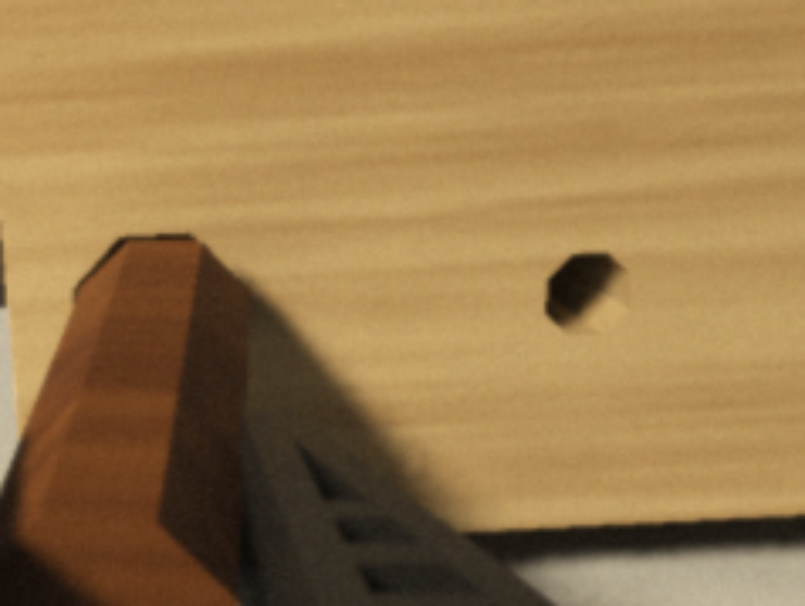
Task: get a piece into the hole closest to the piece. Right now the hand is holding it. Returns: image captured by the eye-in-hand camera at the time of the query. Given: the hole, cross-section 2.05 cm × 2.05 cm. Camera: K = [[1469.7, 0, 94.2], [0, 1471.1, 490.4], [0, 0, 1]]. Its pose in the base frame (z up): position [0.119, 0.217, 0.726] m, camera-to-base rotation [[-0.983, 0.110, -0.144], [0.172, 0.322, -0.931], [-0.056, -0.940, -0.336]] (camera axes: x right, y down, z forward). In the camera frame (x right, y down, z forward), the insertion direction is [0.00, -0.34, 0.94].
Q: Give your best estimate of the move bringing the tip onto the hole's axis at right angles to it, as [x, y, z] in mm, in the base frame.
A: [0.7, -0.1, -0.5]
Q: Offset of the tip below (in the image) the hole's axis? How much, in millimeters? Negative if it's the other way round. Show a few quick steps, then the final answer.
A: Tip at (165, 323), hole at (158, 318)
Gap along the axis ≈ 4.8 mm
Pushed straight in, it lands at (163, 314)
Its miss has a component of 4.1 px toward the top of the picture
Scale that way ≈ 8.01 px/mm
Offset = 4.1 / 8.01 = 0.5 mm
Answer: -0.5
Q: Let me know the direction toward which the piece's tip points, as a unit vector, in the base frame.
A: [-0.28, -0.96, 0.08]
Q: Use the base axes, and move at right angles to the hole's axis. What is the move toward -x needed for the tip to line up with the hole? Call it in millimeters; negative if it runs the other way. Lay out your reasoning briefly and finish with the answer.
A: Move to the right ≈ -0.7 mm, along [-0.98, 0.17, -0.06]
Move toward the bottom of the picture ≈ 0.5 mm, along [0.06, -0.01, -1.00]
x: -0.7 × -0.98 + 0.5 × 0.06 = 0.7 mm
Answer: -0.7
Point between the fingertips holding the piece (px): (113, 497)
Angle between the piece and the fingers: 8°
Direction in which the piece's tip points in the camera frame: [0.11, -0.41, 0.90]
